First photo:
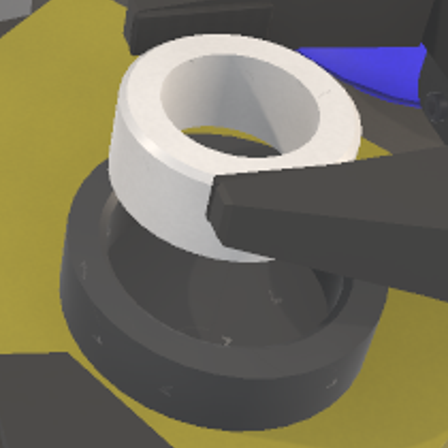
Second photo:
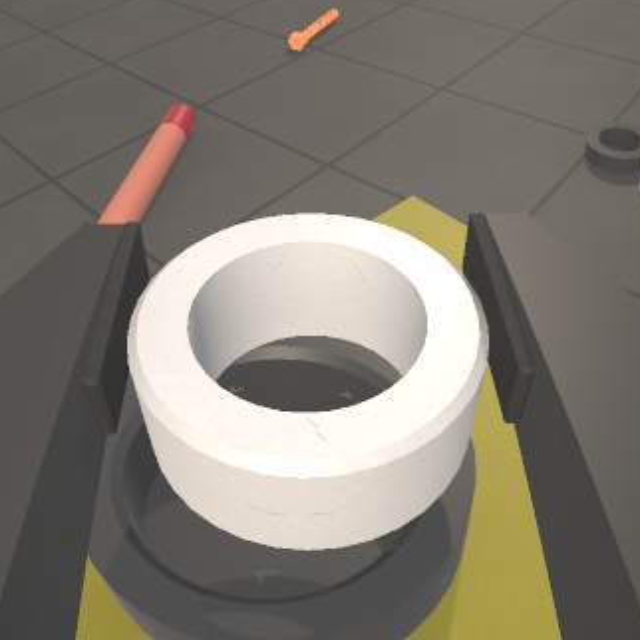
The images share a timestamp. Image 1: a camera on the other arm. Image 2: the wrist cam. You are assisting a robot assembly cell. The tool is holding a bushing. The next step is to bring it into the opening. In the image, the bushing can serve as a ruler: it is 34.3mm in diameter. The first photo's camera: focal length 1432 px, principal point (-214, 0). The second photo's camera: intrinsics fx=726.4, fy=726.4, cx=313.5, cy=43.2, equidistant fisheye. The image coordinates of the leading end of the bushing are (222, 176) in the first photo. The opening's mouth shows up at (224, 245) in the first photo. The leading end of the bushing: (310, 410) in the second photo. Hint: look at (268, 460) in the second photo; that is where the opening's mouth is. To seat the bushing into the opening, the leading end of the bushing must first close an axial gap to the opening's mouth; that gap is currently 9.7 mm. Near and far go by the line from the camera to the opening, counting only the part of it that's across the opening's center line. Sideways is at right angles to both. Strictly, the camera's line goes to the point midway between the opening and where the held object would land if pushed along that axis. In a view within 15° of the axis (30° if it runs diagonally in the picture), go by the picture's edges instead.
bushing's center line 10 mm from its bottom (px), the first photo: (233, 128)
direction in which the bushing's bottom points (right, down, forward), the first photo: [0.02, 0.79, 0.61]
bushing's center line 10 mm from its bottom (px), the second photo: (308, 351)
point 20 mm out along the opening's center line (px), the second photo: (247, 350)
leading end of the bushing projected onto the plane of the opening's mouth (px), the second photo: (315, 458)
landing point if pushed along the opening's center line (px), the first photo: (212, 218)

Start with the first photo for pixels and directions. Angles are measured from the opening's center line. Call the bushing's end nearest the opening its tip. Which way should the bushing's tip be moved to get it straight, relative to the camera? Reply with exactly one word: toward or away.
away

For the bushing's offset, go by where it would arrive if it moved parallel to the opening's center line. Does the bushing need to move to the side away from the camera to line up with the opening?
No
